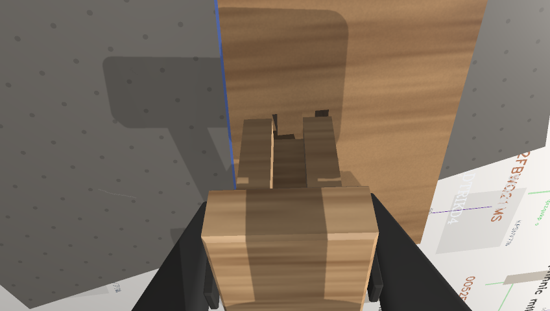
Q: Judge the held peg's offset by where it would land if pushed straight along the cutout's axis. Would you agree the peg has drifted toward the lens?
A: Yes
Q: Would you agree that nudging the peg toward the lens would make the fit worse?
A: Yes
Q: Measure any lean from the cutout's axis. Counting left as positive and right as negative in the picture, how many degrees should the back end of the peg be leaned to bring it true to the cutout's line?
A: -10°
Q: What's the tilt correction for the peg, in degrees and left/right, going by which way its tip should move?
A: 10° left
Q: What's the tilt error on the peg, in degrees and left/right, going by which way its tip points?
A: 10° right
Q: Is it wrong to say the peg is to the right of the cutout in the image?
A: Yes
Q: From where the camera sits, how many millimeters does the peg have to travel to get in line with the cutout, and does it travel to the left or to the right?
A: 0.7 mm, to the right
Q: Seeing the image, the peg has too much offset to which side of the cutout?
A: The left
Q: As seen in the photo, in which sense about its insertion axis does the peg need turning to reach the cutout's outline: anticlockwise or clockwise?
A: clockwise
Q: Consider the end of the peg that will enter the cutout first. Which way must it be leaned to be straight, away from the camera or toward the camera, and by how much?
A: Away from the camera, 6°
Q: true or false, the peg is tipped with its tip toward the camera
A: true
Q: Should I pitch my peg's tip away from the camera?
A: Yes.
